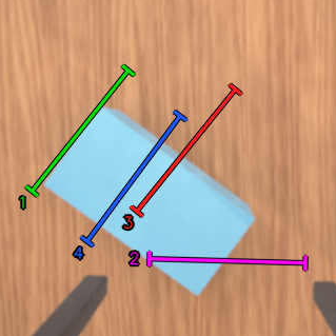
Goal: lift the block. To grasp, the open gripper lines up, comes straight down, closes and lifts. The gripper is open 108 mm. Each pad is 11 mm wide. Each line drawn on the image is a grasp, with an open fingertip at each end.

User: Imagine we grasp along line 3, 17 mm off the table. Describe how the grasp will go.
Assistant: A finger hits the block on the way in.
